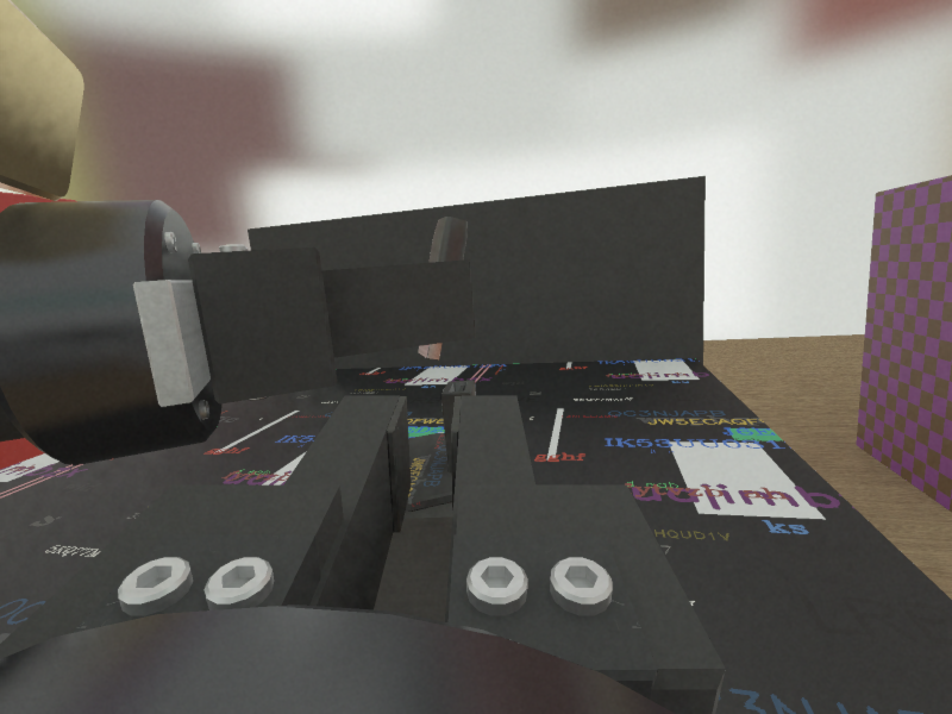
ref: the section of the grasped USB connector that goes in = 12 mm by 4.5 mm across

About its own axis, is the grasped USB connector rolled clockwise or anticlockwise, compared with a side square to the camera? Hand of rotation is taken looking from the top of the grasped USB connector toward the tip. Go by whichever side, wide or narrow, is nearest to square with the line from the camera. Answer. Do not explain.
Anticlockwise
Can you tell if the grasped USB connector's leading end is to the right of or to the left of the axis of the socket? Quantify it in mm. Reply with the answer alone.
9.4 mm left
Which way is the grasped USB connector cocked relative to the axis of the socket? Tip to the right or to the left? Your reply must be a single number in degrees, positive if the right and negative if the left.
-16
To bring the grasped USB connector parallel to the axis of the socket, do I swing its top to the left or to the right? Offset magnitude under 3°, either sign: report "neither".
Left
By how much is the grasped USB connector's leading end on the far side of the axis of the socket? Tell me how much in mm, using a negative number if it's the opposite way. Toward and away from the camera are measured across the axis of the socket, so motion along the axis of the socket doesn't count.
+2.2
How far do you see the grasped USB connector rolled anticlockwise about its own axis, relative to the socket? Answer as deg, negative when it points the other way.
+26
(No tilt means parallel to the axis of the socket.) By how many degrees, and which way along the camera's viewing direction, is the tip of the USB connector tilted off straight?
3° toward the camera
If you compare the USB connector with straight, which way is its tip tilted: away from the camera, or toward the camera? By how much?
Toward the camera, 3 degrees
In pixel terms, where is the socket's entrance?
(458, 386)
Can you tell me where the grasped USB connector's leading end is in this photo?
(428, 356)
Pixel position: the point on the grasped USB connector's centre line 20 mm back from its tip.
(438, 299)
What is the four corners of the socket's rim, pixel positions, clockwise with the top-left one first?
(453, 382), (467, 381), (464, 391), (448, 392)
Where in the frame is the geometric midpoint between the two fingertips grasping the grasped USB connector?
(451, 297)
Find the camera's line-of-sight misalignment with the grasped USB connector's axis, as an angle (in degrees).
83
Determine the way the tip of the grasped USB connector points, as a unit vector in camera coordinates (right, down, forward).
[-0.19, 0.98, 0.10]
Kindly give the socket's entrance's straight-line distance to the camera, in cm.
16.3 cm
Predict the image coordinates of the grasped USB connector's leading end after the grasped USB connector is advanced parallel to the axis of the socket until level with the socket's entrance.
(431, 387)
